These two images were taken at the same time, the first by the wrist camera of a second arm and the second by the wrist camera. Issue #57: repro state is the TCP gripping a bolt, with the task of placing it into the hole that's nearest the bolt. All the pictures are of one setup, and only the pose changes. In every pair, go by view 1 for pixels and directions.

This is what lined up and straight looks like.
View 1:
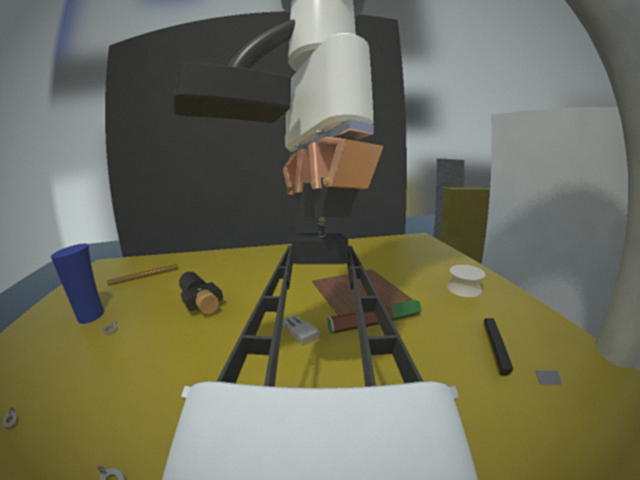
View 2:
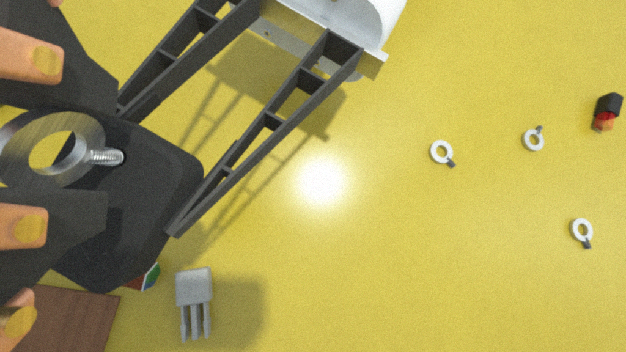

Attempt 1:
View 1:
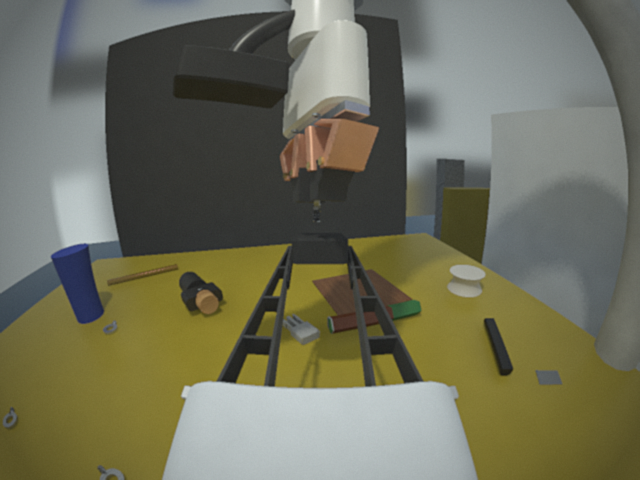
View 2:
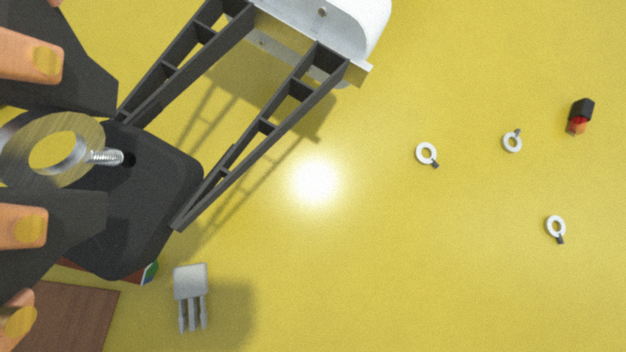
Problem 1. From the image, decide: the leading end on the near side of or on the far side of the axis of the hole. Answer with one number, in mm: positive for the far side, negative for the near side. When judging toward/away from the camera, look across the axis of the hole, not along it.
-2
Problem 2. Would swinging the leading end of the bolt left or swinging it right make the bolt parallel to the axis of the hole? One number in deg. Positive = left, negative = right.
-1
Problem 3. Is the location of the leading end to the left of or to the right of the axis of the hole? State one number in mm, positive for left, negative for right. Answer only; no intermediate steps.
3
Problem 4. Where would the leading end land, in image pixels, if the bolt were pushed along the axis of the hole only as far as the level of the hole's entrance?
(316, 237)
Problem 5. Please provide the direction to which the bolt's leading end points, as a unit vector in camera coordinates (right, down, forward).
[-0.02, 1.00, 0.09]

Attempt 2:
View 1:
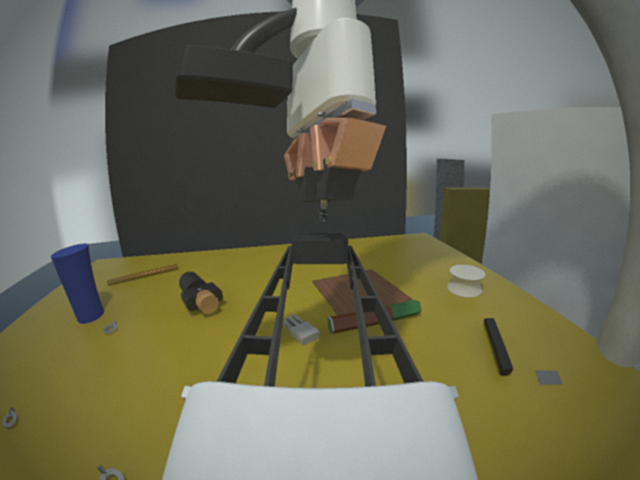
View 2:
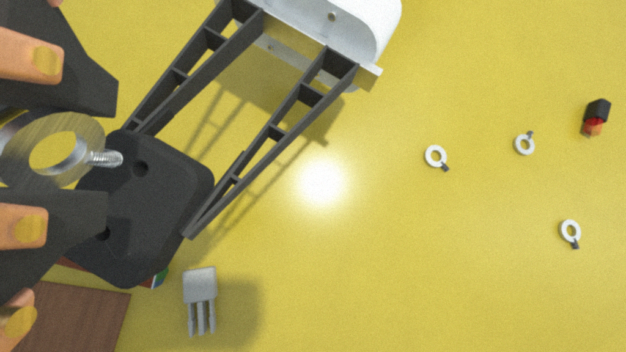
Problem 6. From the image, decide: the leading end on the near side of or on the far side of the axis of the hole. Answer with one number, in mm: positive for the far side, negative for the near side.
-2
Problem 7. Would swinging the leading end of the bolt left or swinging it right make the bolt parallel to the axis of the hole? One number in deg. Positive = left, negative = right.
0
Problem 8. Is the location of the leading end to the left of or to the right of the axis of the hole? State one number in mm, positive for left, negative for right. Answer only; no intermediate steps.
-1
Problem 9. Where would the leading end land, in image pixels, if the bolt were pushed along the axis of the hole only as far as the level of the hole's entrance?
(323, 237)
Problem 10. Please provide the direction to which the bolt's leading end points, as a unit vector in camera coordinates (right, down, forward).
[0.00, 0.99, 0.13]

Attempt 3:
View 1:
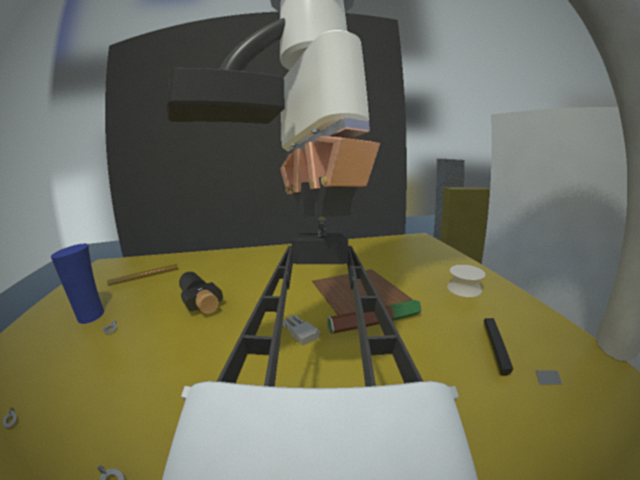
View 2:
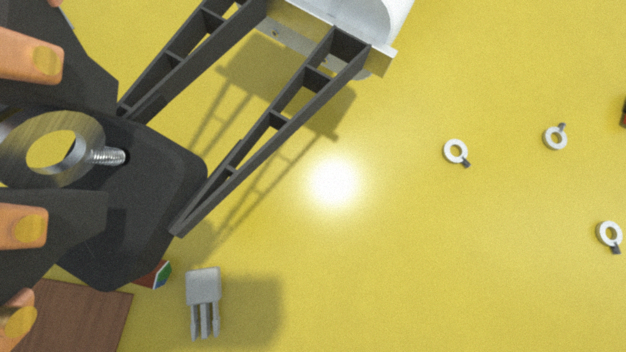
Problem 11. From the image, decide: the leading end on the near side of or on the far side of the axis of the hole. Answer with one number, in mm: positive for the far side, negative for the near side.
0
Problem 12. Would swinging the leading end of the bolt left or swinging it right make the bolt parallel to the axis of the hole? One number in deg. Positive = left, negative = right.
0
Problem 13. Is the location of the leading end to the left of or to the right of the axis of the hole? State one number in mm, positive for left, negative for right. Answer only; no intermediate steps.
0
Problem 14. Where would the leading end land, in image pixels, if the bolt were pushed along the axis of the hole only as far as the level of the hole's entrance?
(321, 237)
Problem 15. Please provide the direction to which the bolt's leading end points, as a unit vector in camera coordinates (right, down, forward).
[0.00, 1.00, 0.10]

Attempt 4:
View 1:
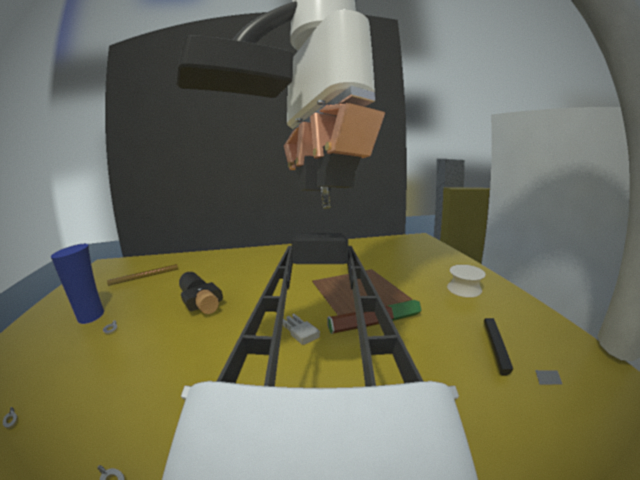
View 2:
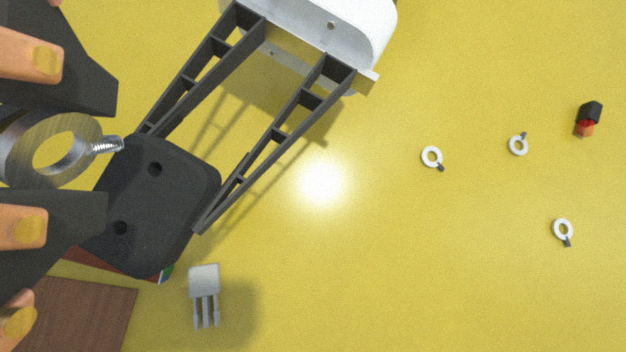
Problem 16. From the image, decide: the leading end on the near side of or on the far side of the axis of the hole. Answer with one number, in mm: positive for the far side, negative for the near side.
-6
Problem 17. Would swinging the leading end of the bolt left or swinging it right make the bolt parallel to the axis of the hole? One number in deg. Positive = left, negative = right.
6
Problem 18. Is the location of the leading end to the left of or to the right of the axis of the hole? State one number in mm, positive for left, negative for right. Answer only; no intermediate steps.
-3
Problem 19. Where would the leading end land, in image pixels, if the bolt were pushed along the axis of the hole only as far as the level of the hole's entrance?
(326, 237)
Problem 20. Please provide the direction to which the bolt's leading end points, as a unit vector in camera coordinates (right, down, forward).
[0.10, 0.99, -0.13]
